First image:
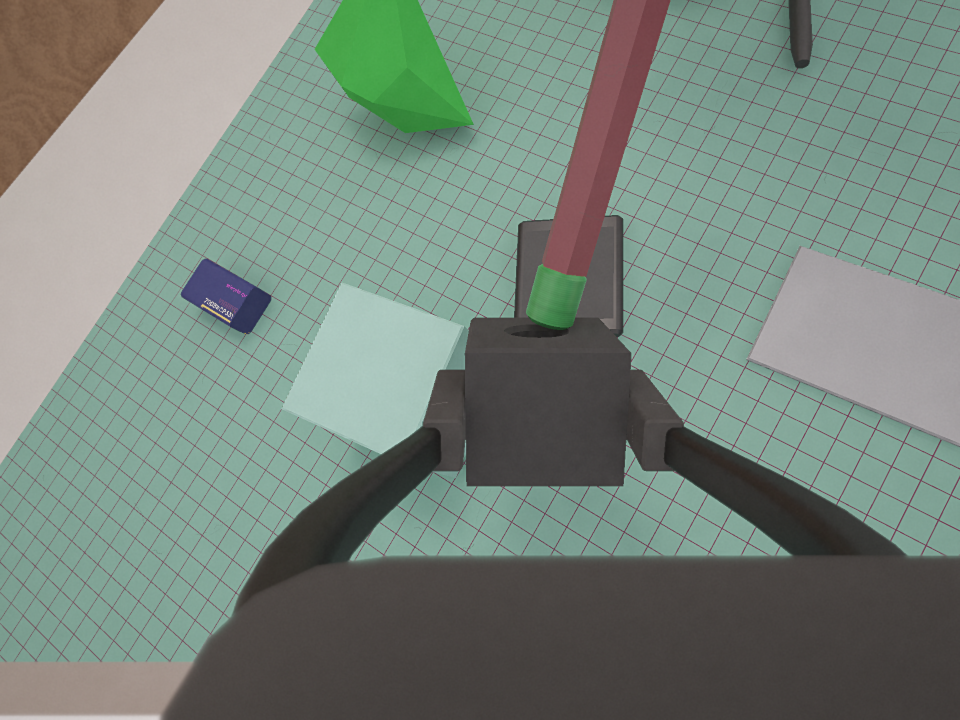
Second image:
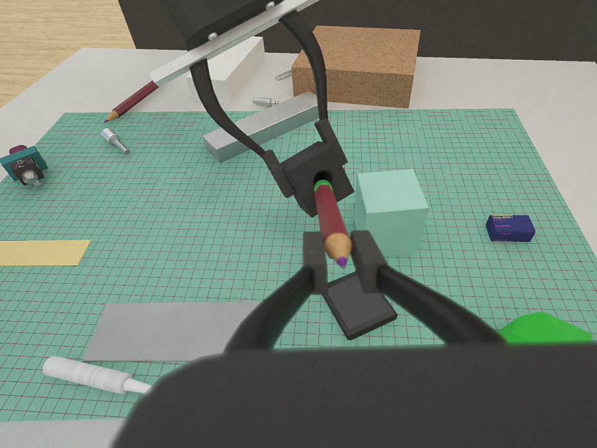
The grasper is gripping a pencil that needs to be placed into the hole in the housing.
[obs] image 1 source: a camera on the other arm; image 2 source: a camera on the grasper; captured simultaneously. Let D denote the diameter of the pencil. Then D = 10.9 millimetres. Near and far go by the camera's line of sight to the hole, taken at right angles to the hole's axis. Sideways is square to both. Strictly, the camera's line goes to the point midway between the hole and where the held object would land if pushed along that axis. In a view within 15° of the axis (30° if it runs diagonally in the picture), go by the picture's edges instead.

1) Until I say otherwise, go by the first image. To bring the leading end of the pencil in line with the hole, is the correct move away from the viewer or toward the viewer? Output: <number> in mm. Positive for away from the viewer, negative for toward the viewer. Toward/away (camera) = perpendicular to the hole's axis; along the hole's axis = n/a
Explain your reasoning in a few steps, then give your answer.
The first image: leading end at (548, 322), hole at (536, 330)
The second image: leading end at (322, 188), hole at (323, 181)
Let g be the gap along the axis, d the offset away from the first image's camera, and s the offset to the right in the first image
s ≈ 2.5 mm
In the first image it looks 2.0 mm out along the axis: 0.98 g + 0.2 d = 2.0
In the second image it looks 1.4 mm out along the axis: 0.35 g + 0.73 d - 0.59 s = 1.4
Solving: g = 1.4 mm, d = 3.3 mm
=> -3.3
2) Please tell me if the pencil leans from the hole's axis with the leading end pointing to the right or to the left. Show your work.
Leading end at (548, 322)
50 mm back along its center line: (617, 83)
If it were straight, that would be at (554, 79)
The difference has a component of 62.0 px to the right
At about 5.08 px/mm, that's 62.0 / 5.08 = 12.2 mm
Its back end leans asin(12.2 / 50) = 14° that way, so its leading end points to the left
=> Left
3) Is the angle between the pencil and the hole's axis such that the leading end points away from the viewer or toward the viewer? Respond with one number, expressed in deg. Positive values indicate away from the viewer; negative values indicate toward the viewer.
6
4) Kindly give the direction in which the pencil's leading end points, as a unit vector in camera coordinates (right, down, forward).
[-0.23, 0.90, 0.37]
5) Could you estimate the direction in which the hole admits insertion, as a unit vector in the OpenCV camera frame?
[0.00, 0.97, 0.26]
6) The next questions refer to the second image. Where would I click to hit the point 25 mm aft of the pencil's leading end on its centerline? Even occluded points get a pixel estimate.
(325, 196)
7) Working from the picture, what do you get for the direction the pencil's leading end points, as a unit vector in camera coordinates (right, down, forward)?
[-0.01, -0.29, 0.96]
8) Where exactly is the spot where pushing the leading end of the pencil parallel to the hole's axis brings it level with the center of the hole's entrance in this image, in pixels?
(322, 188)
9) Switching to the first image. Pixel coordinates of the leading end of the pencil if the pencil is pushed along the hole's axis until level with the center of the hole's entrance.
(548, 328)
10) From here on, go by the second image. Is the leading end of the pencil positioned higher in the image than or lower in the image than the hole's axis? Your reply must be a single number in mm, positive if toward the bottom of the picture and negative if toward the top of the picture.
4.0
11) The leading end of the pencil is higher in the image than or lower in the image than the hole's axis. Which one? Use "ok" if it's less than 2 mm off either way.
Lower
